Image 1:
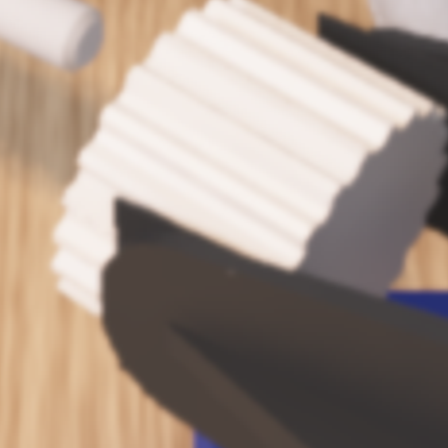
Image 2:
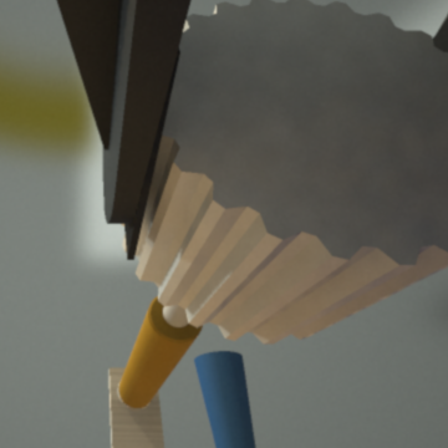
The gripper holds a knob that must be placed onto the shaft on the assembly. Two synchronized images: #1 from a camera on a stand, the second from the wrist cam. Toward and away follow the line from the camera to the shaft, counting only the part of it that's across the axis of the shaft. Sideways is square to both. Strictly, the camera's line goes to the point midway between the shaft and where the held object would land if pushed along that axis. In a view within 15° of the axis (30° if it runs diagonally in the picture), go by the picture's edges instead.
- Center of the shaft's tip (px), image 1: x=90, y=44
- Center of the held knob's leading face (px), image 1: x=158, y=147
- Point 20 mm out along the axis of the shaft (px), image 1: x=258, y=125
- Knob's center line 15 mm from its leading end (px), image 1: x=284, y=224
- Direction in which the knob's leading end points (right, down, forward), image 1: [-0.76, -0.42, 0.50]
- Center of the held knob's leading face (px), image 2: x=237, y=225
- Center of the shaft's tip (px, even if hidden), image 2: x=221, y=230
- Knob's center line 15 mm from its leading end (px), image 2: x=287, y=154
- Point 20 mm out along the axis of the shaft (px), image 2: x=269, y=141
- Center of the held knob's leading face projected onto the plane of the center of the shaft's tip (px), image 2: x=215, y=262
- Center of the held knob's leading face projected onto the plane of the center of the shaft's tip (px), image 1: x=75, y=106
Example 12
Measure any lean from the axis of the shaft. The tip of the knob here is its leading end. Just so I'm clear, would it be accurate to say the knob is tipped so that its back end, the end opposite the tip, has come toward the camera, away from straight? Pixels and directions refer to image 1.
No
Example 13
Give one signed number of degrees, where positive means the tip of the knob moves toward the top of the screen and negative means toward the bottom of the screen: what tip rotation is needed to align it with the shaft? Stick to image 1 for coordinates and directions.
-4
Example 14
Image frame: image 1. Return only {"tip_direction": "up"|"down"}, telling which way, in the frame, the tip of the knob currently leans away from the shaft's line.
{"tip_direction": "up"}
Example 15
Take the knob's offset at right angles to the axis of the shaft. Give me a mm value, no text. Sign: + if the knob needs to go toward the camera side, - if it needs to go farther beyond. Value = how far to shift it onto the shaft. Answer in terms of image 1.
3.0
